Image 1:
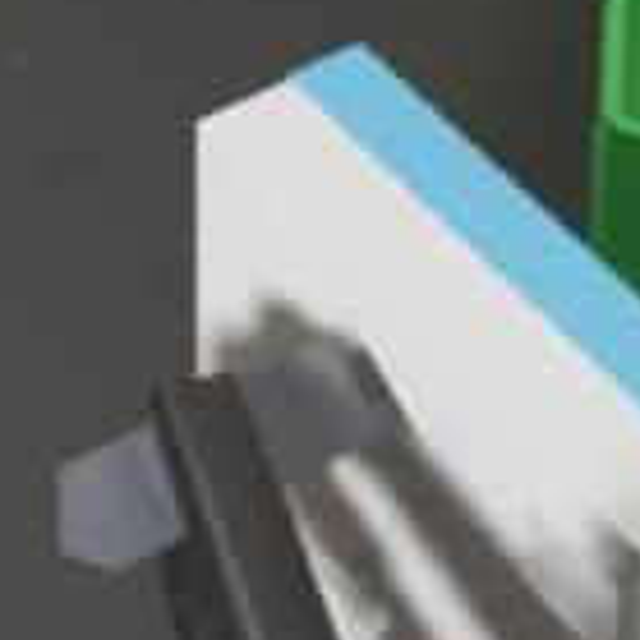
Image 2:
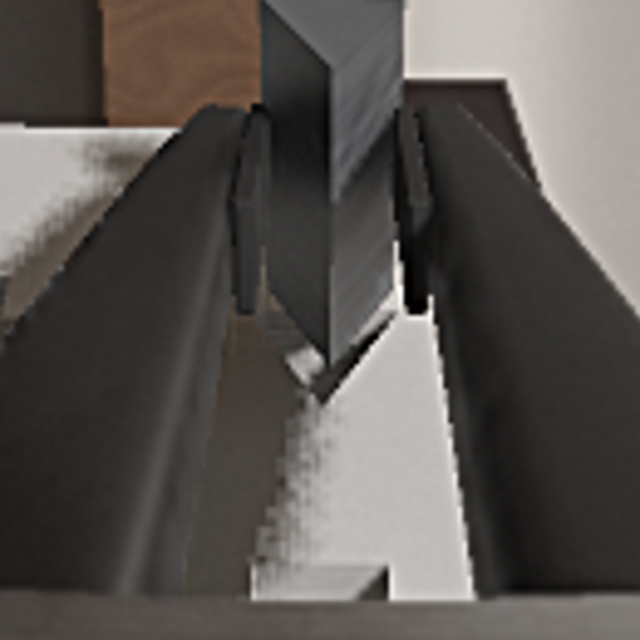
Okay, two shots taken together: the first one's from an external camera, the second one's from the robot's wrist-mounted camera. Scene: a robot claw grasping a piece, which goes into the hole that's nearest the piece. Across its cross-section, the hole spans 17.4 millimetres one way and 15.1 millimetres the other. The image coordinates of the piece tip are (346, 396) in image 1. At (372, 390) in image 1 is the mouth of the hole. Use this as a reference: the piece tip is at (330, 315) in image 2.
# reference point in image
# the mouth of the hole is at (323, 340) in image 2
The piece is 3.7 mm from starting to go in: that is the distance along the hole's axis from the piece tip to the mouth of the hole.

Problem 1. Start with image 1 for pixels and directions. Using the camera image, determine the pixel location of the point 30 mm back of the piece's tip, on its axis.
(142, 498)

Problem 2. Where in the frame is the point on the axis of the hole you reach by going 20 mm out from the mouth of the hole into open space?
(239, 457)

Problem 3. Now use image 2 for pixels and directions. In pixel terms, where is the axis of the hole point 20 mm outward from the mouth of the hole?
(323, 204)

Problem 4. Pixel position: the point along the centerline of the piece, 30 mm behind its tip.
(331, 95)

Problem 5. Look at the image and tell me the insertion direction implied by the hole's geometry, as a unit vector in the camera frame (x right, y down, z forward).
[0.03, 0.84, 0.55]

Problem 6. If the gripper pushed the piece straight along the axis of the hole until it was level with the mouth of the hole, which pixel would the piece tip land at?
(330, 338)

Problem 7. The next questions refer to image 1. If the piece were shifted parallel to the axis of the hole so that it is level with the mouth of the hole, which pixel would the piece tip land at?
(370, 384)

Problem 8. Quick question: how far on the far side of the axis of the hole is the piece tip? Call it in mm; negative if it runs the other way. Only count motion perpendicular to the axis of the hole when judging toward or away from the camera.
-0.4

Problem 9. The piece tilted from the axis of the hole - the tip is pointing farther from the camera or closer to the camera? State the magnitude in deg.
0°
